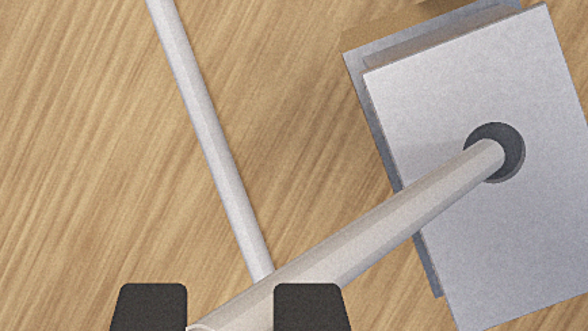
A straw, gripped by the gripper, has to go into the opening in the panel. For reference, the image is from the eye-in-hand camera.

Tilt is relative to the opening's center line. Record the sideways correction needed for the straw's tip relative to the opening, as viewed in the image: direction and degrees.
Left, 29°
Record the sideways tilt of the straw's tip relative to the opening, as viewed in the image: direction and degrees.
Right, 29°
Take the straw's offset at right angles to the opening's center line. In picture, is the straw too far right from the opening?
No
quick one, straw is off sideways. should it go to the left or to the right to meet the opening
to the right
